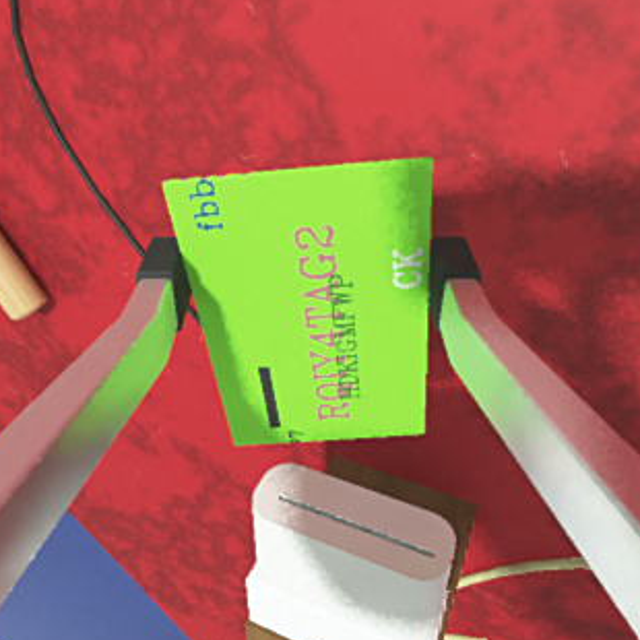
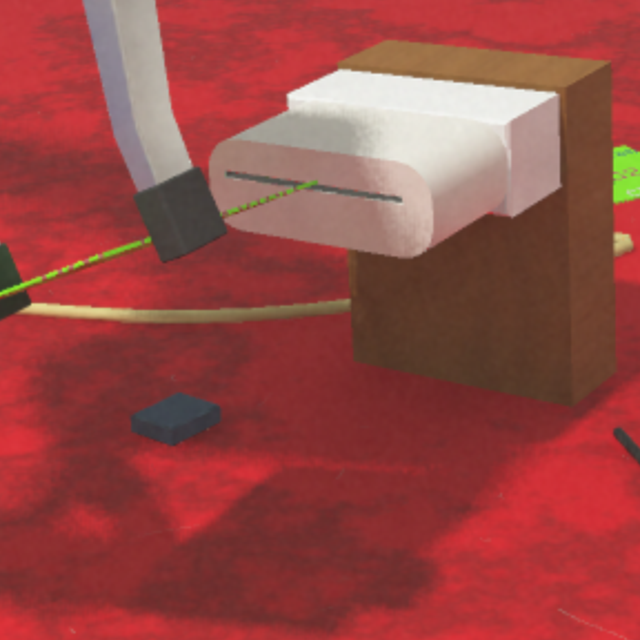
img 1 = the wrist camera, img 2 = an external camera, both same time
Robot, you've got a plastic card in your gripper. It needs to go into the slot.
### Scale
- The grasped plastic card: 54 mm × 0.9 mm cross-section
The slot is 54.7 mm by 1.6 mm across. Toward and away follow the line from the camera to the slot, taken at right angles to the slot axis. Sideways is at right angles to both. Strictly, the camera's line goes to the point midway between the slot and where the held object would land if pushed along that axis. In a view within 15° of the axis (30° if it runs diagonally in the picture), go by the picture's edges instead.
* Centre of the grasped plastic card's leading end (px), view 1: (328, 439)
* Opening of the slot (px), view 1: (352, 524)
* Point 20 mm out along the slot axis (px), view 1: (355, 484)
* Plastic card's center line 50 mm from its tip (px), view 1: (312, 306)
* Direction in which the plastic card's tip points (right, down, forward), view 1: [0.10, 0.78, 0.62]
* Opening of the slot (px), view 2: (310, 186)
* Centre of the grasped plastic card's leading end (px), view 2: (229, 214)
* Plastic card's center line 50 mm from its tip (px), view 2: (108, 256)
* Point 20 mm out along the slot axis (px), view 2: (267, 209)
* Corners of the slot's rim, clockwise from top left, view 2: (227, 171), (399, 197), (399, 203), (227, 177)
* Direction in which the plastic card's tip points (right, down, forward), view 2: [0.59, -0.16, 0.79]
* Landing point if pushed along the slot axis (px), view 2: (330, 161)
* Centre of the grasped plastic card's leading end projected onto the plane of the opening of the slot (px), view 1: (326, 536)

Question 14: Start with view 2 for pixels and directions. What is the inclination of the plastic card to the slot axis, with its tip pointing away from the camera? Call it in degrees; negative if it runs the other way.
+6

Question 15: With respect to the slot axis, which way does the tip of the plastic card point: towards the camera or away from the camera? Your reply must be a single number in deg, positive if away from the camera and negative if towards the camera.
+6

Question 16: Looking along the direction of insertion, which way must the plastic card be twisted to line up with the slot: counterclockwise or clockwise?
clockwise

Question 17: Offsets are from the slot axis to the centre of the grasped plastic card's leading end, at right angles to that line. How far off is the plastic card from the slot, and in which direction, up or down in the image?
3.4 mm up

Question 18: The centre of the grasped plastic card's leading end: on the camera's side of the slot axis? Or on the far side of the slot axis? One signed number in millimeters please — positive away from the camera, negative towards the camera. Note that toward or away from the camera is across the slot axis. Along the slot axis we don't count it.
-9.4

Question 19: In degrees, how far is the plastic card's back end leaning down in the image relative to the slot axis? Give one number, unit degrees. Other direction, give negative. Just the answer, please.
-5

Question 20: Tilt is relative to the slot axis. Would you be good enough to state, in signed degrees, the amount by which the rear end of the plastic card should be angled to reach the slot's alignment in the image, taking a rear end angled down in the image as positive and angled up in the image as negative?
+5°

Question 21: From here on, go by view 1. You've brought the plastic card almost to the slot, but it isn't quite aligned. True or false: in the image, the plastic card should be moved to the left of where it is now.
False
